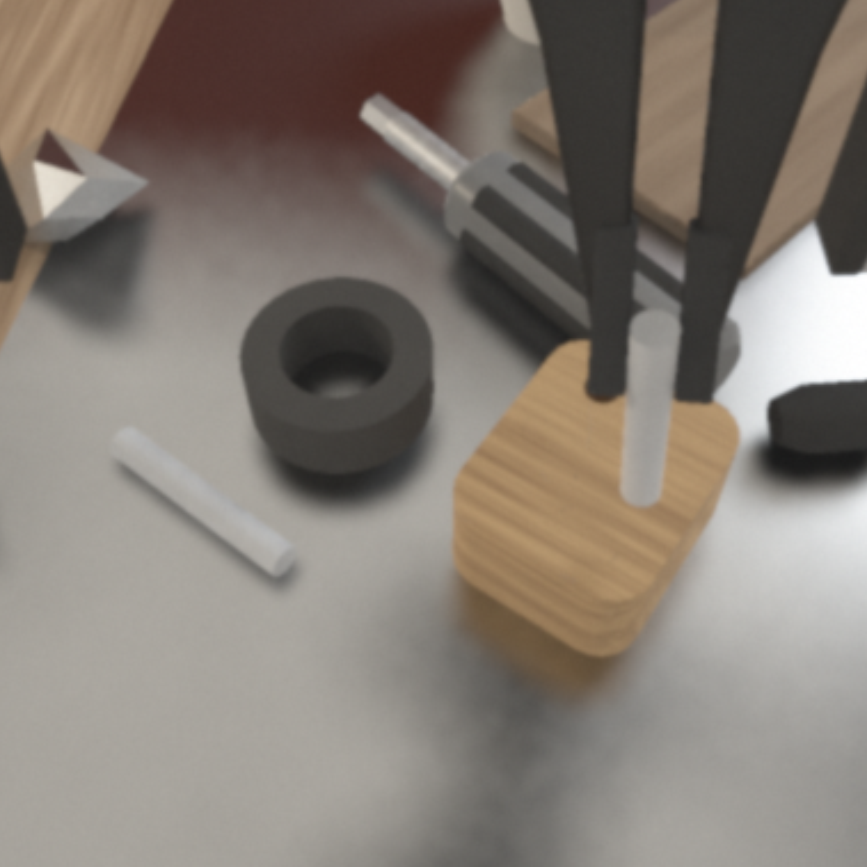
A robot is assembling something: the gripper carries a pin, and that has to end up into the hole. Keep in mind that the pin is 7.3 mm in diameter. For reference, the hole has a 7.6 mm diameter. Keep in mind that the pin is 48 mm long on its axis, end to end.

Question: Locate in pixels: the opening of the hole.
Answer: [602, 388]
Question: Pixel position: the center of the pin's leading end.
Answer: [640, 489]
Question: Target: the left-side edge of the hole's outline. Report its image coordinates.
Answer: [583, 384]
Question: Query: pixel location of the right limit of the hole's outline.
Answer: [620, 392]
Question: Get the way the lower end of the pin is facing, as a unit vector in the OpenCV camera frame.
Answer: [0.10, 0.59, 0.80]
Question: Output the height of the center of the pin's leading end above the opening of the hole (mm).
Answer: 11.5 mm
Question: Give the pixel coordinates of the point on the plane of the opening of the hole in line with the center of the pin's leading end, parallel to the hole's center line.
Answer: [632, 520]
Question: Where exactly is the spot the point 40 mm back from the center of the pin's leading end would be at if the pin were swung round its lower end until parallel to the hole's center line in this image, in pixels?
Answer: [674, 353]
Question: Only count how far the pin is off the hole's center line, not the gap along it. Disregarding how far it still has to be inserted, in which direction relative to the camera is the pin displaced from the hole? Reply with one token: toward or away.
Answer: toward
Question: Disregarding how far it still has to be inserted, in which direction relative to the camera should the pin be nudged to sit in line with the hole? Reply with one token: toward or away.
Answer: away
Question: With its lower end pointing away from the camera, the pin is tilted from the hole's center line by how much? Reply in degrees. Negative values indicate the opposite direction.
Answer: 3
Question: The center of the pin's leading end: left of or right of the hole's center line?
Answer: right
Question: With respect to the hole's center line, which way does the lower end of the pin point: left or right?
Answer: right
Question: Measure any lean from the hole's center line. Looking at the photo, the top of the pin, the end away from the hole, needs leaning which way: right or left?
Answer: right
